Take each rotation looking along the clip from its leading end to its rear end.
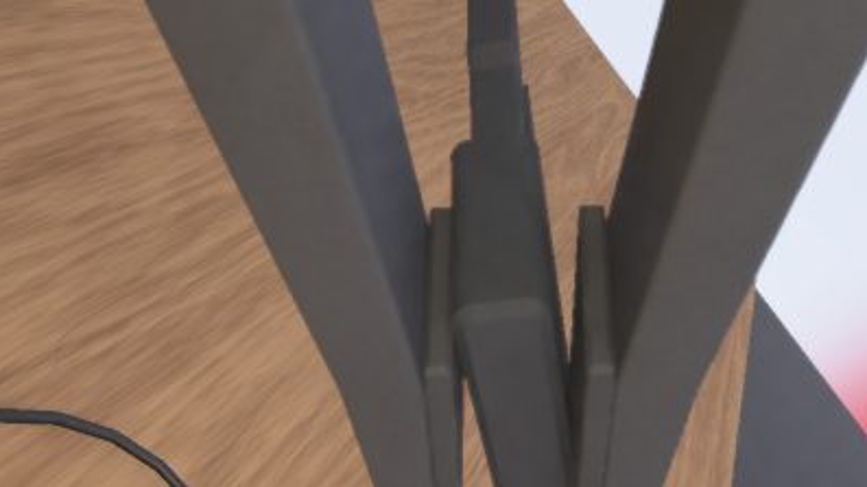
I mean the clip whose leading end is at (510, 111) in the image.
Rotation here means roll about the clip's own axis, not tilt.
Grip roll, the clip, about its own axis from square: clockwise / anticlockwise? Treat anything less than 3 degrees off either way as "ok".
Clockwise
